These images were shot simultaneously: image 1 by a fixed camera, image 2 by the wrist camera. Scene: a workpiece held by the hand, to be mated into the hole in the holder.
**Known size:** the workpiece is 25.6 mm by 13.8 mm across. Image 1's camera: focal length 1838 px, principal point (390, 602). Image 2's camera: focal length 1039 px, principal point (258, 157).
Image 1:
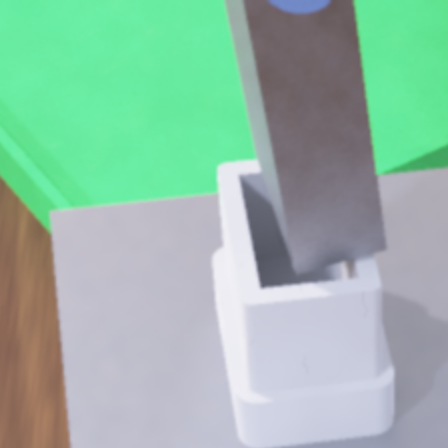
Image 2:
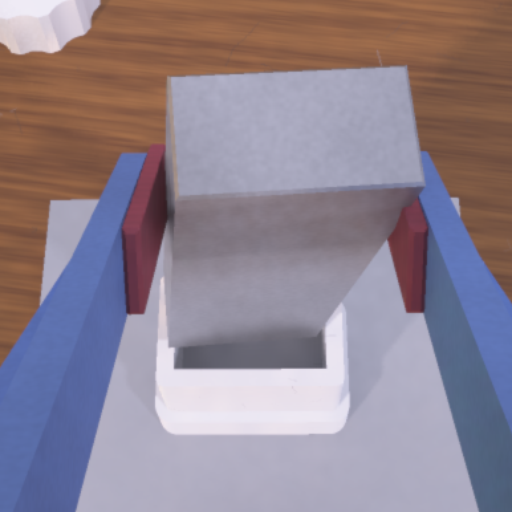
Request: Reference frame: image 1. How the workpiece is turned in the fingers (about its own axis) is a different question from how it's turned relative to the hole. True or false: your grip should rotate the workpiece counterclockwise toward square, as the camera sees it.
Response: False
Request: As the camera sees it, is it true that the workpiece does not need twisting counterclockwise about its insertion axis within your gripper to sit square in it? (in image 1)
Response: Yes
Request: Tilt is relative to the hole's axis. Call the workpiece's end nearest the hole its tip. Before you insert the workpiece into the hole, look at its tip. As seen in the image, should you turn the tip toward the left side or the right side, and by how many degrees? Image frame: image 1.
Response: The left side, 6 degrees
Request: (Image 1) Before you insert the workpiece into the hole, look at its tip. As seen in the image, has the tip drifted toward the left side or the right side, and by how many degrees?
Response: The right side, 6 degrees
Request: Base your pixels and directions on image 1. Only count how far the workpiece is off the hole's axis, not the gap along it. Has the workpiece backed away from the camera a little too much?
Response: Yes
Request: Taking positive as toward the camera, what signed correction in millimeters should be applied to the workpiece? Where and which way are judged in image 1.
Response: +2 mm
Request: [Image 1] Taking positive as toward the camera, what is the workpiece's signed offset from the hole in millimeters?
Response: -2 mm
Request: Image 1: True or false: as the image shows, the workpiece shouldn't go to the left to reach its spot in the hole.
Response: False
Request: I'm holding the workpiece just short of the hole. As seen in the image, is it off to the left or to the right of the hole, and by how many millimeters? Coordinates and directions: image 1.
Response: To the right, 4 mm
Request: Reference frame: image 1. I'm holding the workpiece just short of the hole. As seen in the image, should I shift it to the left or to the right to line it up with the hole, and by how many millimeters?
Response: To the left, 4 mm
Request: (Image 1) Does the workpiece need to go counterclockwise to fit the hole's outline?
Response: No
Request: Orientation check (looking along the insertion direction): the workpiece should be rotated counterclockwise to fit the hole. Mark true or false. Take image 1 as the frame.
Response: False
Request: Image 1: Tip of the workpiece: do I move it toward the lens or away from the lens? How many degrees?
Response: Toward the lens, 7°
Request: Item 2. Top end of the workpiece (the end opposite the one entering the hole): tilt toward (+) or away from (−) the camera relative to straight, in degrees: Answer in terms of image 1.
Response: 7°
